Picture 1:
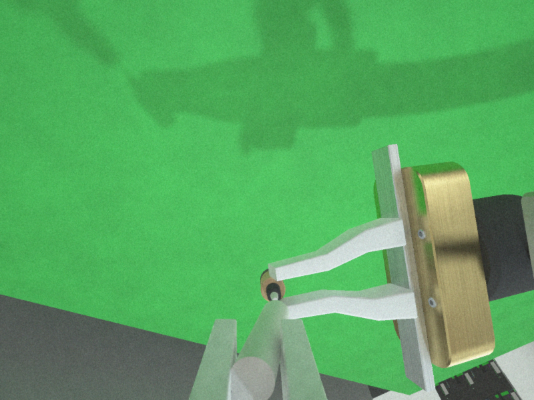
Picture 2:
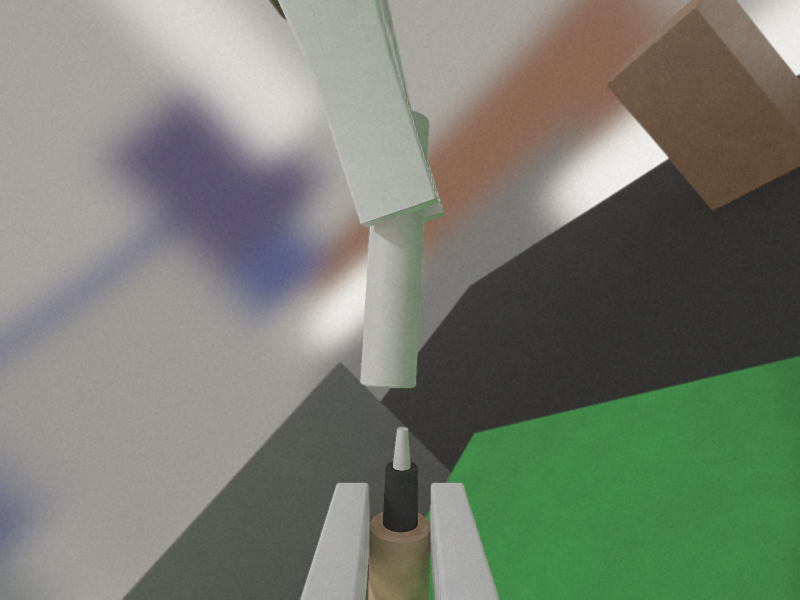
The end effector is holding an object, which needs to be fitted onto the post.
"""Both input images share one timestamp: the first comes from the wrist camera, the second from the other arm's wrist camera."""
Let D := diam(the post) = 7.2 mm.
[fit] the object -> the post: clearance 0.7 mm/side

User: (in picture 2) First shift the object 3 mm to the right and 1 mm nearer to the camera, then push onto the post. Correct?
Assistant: Not yet. Tilt the object's back end 8.7° nearer to the camera, pivoting on its leading end. Then make that move, and guide it straight on.
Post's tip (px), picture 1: (275, 300)
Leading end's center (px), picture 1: (275, 313)
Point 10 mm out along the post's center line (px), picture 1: (276, 306)
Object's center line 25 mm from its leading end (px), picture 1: (267, 335)
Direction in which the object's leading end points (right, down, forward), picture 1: [0.13, 0.06, 0.99]
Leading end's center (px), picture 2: (388, 385)
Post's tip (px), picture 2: (402, 428)
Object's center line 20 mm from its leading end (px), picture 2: (393, 286)
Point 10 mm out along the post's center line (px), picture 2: (403, 379)
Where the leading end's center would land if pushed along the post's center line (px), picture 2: (387, 427)
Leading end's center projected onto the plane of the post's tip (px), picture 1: (274, 307)
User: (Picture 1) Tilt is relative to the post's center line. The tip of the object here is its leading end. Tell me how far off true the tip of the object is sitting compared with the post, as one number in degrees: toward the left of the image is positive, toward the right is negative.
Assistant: -8.6°
